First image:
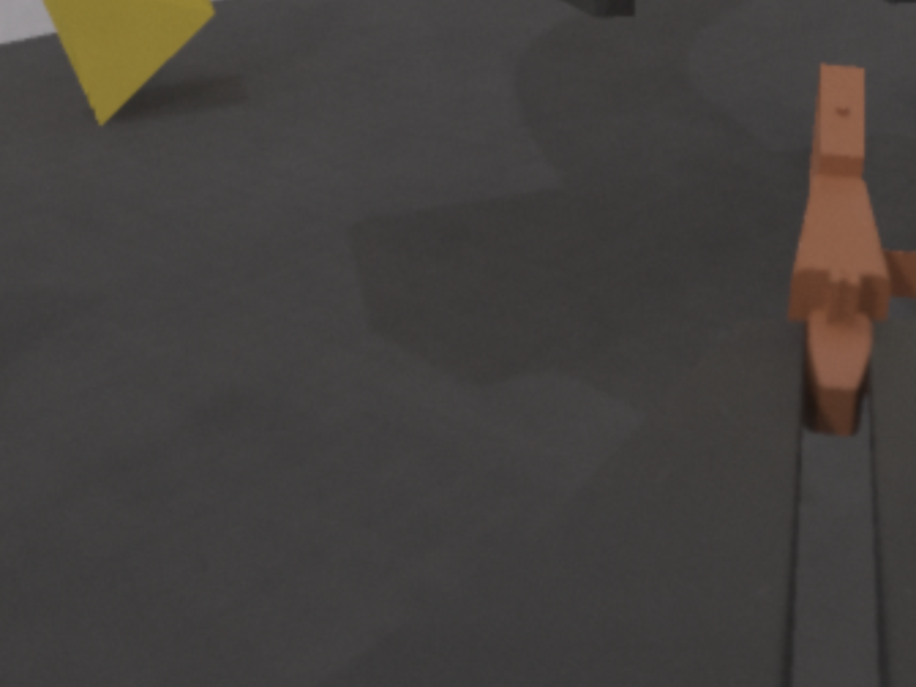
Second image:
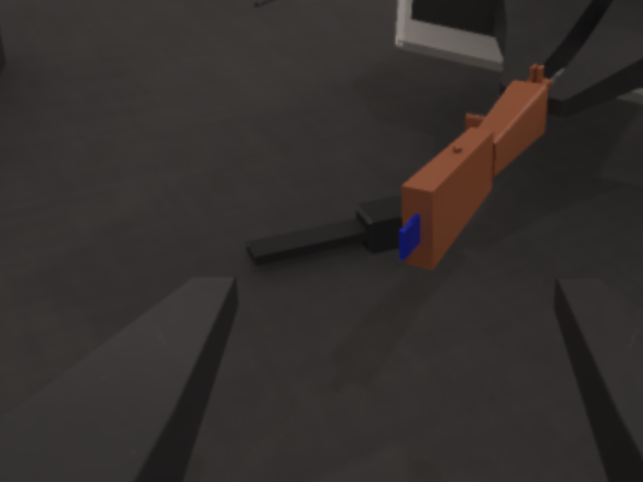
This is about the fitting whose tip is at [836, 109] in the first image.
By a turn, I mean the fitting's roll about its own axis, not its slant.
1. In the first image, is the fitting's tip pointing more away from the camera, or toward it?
away
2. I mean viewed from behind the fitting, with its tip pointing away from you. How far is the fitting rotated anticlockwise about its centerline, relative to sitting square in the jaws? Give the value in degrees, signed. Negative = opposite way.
-5
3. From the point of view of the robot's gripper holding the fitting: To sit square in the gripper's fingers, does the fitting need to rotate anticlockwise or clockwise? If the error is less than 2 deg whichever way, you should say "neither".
anticlockwise
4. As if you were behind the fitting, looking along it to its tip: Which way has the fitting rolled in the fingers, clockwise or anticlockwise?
clockwise
